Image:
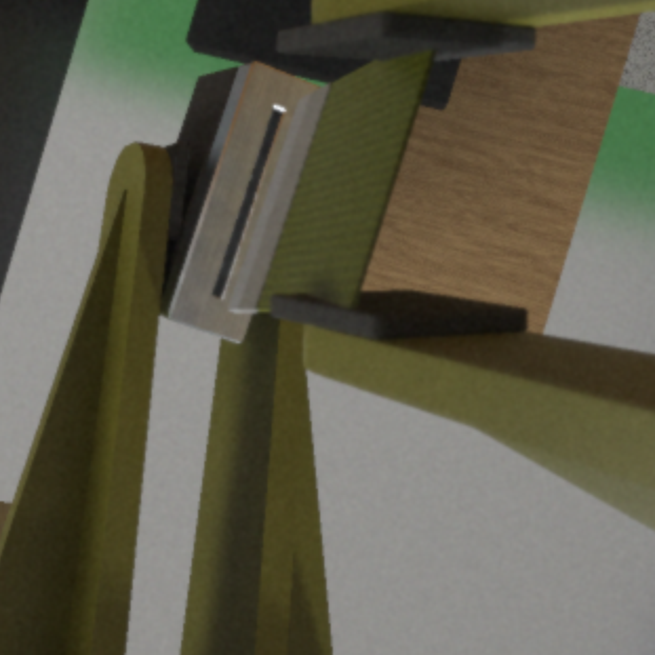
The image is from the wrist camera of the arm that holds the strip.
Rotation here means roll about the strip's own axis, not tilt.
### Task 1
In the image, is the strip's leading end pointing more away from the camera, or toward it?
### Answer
Away
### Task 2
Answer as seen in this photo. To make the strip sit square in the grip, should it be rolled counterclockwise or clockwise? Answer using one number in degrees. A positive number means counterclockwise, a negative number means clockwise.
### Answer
20.6
